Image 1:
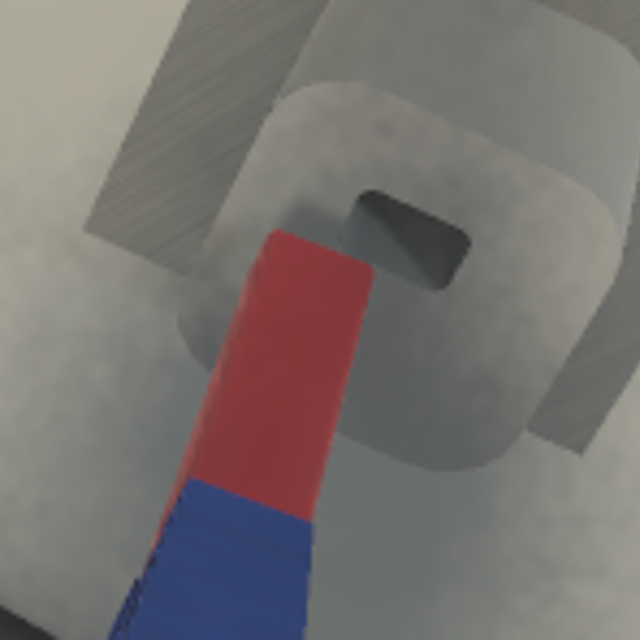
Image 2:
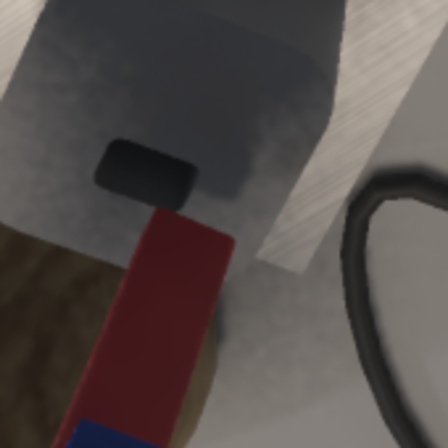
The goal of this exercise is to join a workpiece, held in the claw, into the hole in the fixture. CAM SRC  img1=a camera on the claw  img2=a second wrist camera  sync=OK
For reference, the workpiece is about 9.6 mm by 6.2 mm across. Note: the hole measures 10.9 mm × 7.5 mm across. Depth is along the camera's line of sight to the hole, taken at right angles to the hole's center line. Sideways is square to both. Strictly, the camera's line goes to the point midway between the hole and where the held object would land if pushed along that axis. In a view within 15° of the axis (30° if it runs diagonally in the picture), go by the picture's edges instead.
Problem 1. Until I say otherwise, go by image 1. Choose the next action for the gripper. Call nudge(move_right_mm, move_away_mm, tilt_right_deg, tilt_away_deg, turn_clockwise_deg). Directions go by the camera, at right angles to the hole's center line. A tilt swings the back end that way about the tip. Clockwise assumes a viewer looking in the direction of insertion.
nudge(6.3, 0.2, -5, 2, 0)

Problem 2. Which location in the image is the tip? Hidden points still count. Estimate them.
(311, 274)

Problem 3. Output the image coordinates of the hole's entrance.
(404, 241)

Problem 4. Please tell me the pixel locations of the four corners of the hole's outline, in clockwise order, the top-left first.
(364, 184), (476, 236), (442, 296), (331, 246)

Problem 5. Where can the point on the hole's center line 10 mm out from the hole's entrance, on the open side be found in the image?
(373, 321)

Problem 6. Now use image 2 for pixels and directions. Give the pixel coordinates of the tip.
(187, 241)

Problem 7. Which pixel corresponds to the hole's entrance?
(146, 175)

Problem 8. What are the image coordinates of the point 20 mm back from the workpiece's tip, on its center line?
(130, 393)

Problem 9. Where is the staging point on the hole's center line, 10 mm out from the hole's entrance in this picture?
(127, 238)

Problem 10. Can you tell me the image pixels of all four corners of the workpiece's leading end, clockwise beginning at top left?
(157, 204), (238, 239), (217, 277), (136, 243)

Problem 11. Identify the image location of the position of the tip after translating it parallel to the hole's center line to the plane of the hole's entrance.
(199, 192)

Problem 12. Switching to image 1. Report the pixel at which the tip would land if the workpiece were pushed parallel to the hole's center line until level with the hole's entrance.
(337, 214)
